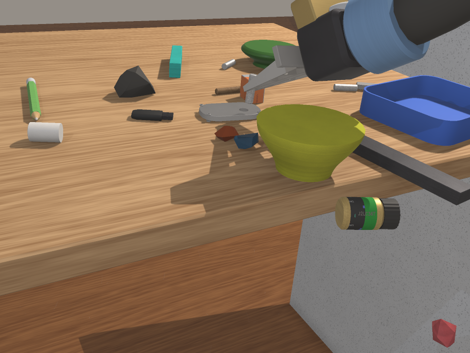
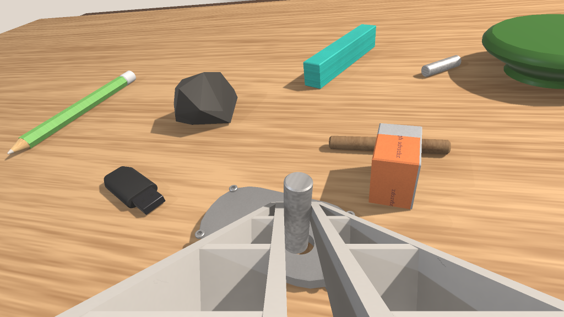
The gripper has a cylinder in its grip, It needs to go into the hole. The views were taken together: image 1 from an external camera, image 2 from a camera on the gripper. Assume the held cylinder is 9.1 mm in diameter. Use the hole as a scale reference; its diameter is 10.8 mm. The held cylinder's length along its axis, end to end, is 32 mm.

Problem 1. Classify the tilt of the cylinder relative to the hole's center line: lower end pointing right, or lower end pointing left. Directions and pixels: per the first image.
left
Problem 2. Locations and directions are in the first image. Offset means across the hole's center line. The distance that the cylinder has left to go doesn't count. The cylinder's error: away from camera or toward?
Toward the camera.
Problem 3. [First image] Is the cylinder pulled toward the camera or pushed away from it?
pulled
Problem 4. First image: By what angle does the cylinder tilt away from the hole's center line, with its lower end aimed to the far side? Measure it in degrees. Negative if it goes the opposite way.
-5
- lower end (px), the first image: (248, 102)
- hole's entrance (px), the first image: (243, 109)
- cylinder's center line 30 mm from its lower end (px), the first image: (253, 76)
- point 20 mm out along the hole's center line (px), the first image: (245, 93)
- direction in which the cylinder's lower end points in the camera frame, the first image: [-0.15, 0.91, 0.38]
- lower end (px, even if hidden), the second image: (295, 244)
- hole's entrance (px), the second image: (301, 243)
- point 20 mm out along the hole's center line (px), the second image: (297, 211)
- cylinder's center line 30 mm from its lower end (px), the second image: (298, 185)
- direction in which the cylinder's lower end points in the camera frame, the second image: [0.00, 0.79, 0.62]
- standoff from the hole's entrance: 12 mm
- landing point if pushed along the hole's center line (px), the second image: (298, 262)
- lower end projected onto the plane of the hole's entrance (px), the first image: (248, 112)
